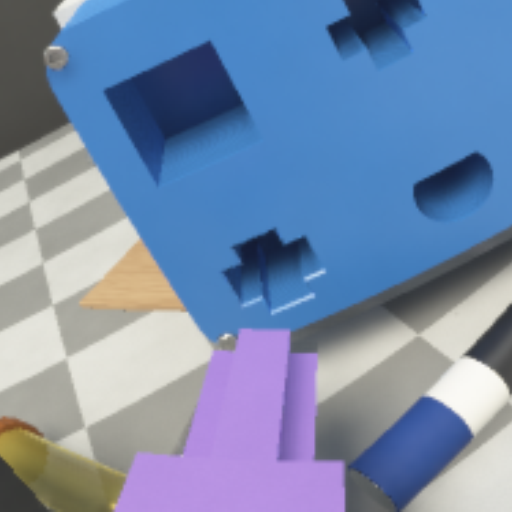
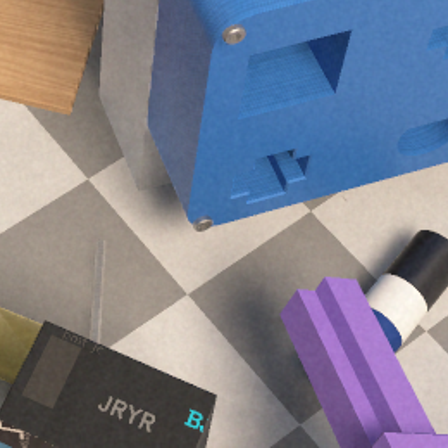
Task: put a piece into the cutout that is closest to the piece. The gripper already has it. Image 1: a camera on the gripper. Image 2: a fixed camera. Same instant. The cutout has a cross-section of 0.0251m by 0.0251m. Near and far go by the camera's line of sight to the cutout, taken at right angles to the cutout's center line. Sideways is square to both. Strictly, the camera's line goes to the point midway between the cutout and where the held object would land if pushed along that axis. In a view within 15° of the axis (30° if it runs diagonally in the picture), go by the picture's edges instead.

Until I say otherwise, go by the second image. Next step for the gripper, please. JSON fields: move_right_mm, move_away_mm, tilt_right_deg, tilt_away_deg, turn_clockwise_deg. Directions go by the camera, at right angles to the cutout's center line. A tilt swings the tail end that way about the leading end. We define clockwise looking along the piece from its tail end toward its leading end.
{"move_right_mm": 3.2, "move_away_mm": 4.0, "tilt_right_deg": 0, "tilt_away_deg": 11, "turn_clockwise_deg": -25}
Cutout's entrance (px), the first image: (273, 272)
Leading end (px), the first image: (264, 372)
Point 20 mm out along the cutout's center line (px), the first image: (278, 311)
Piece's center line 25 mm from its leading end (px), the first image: (255, 432)
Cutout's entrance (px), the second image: (271, 176)
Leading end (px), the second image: (321, 304)
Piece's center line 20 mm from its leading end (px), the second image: (348, 360)
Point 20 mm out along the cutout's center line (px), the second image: (297, 230)
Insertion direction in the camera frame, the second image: [-0.28, -0.72, 0.64]
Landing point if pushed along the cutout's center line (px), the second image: (259, 175)
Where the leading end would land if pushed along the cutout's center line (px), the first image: (255, 271)

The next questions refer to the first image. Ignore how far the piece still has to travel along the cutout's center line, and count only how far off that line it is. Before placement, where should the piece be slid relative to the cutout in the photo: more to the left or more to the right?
It should be slid more to the right.

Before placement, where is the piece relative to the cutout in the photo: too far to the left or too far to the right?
It's too far to the left.
